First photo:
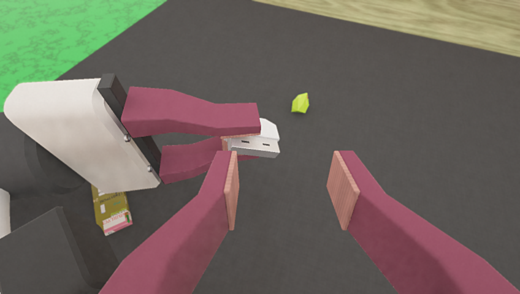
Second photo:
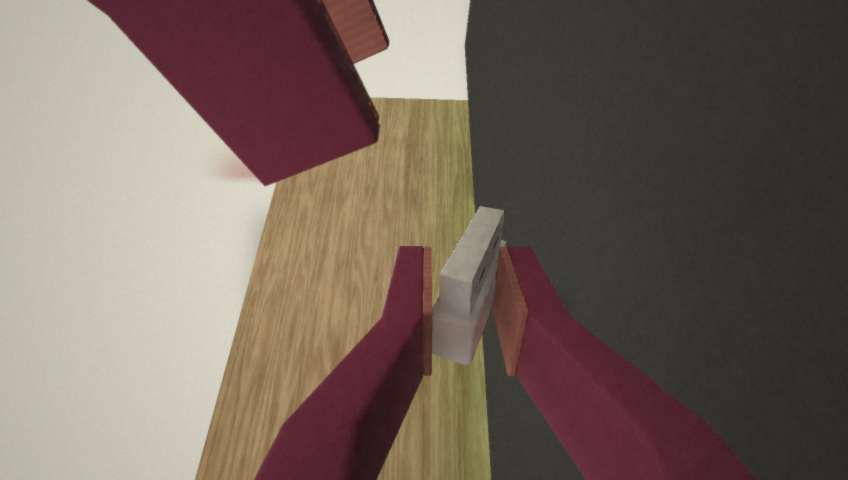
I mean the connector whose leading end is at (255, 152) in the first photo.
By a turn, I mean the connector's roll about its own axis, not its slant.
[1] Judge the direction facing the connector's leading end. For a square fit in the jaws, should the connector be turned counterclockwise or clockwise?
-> counterclockwise
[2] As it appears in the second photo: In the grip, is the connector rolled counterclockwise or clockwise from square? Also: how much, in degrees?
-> 21.8 degrees clockwise
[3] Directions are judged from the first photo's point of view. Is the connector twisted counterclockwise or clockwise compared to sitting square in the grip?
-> clockwise
